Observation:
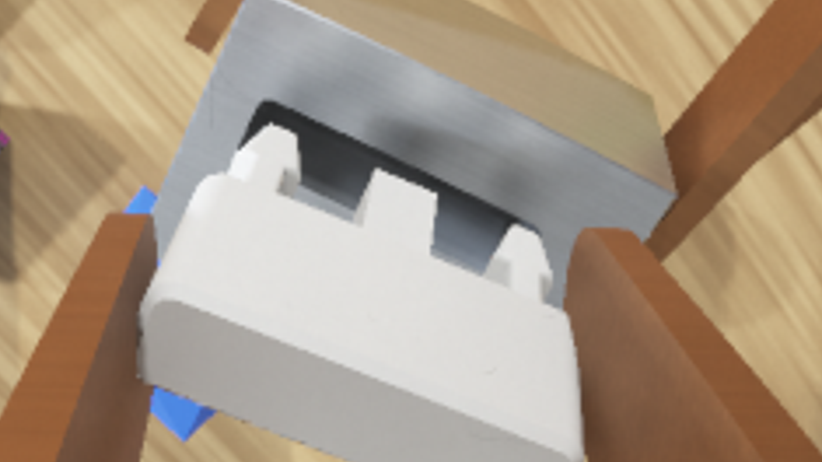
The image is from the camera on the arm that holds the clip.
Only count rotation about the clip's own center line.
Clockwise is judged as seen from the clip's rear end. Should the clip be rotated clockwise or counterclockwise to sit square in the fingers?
counterclockwise
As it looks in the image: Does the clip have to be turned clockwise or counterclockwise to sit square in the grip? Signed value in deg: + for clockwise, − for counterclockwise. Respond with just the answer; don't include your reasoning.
-19
